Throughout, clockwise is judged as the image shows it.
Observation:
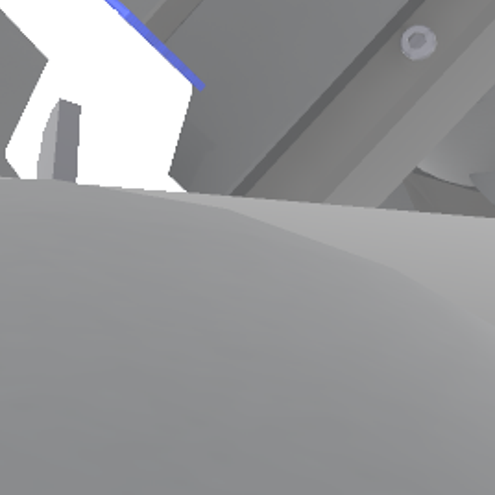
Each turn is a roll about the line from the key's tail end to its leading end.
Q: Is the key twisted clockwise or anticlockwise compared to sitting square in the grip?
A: Clockwise
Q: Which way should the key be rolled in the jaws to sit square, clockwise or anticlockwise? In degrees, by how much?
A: 16° anticlockwise
